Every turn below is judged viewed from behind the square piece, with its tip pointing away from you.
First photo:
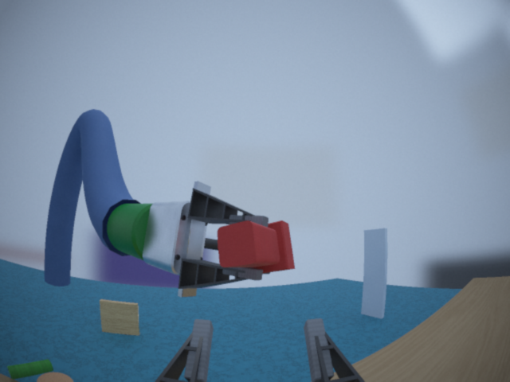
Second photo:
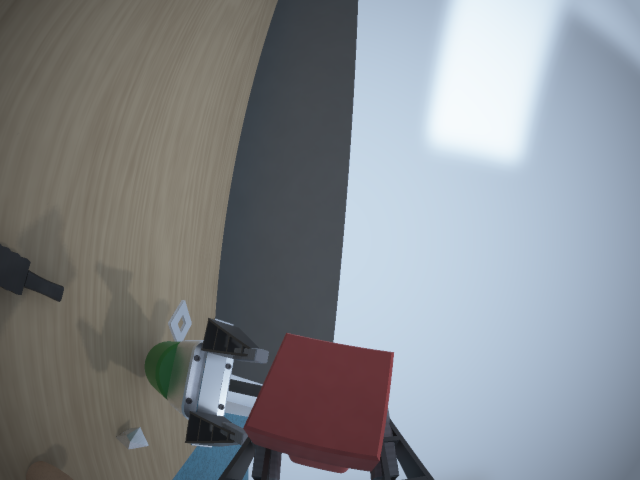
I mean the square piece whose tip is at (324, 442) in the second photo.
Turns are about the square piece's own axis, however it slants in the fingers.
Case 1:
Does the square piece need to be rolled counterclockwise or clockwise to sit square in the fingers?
counterclockwise
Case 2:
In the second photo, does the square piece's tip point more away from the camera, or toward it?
away
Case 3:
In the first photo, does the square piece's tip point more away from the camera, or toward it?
toward
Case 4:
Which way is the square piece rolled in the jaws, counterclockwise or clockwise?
clockwise
